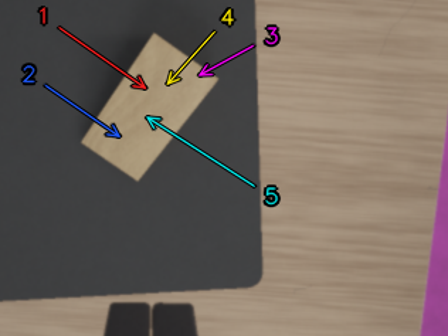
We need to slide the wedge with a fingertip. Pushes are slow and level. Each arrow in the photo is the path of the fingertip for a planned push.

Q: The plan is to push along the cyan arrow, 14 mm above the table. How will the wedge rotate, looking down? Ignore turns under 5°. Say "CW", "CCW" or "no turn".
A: CW
